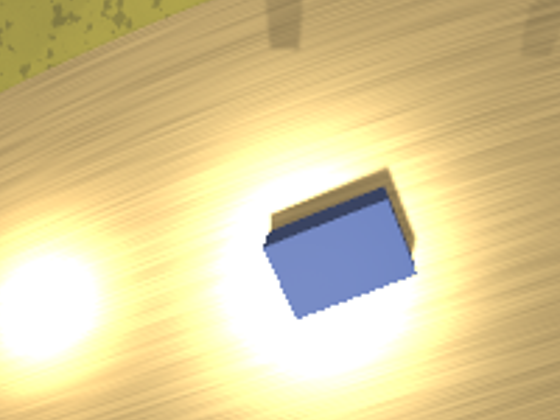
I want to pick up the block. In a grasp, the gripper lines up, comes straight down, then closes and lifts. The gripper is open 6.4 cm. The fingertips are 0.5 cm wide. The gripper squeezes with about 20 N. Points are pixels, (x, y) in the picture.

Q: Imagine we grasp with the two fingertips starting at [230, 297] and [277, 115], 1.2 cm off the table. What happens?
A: The fingers miss it, and close on air.
